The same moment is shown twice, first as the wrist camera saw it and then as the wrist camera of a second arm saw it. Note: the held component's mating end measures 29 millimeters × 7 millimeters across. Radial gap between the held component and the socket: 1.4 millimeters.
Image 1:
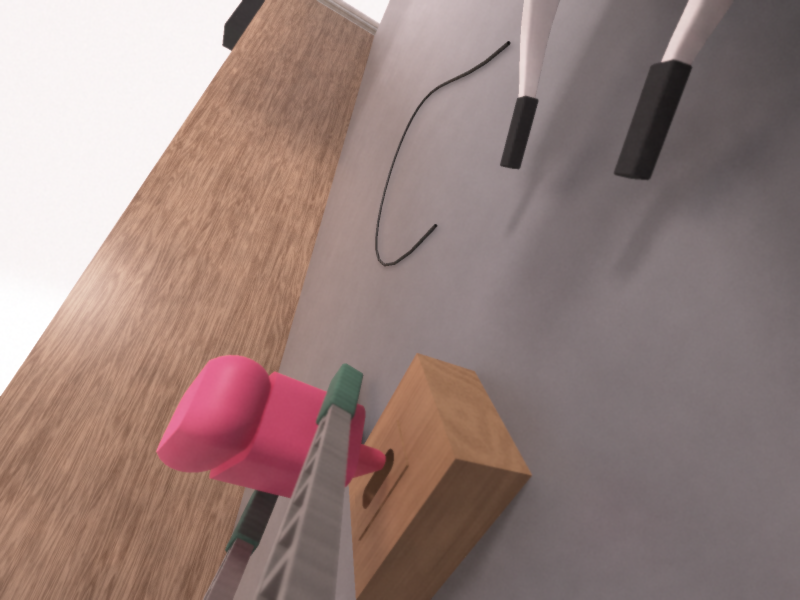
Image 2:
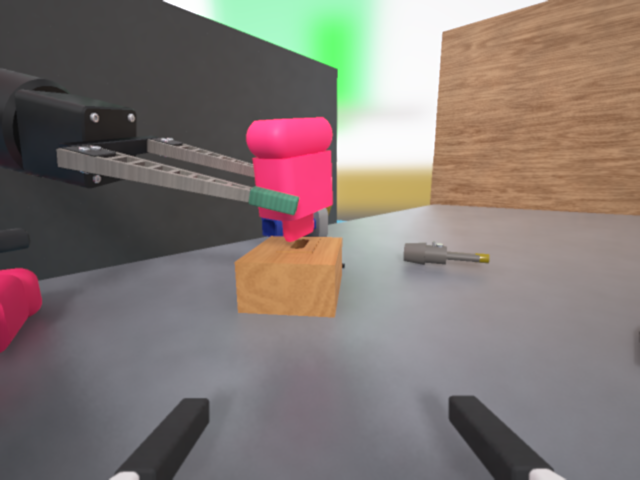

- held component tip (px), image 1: [367, 466]
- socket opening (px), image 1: [377, 479]
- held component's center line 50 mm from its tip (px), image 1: [251, 429]
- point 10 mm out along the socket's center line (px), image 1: [355, 475]
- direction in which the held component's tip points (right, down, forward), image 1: [0.80, 0.44, 0.41]
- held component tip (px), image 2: [299, 235]
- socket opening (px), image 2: [300, 243]
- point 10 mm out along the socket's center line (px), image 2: [300, 229]
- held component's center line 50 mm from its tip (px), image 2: [293, 160]
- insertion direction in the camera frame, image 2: [0.01, 0.98, 0.22]
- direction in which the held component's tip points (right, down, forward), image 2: [0.05, 0.93, 0.36]
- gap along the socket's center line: 6.8 mm
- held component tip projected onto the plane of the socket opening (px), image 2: [299, 245]
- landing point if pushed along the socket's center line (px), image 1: [382, 469]

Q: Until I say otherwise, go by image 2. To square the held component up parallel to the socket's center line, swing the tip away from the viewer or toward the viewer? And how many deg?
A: toward, 9°

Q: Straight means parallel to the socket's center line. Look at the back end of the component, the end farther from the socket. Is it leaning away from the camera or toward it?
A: Toward it

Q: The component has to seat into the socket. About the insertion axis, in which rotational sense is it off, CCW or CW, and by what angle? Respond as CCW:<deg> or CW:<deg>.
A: CW:28

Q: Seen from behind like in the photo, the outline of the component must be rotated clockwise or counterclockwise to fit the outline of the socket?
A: counterclockwise

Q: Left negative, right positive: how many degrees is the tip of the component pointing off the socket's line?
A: 3°

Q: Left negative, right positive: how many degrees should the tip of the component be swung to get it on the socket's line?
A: -3°

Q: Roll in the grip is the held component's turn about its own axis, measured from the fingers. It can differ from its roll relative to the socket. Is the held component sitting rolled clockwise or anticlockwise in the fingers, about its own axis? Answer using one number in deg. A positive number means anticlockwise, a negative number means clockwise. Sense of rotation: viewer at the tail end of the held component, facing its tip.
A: -31

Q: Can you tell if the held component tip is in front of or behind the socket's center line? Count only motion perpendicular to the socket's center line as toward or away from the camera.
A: in front

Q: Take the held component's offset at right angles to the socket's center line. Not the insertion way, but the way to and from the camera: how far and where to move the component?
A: 5.4 mm farther from the camera
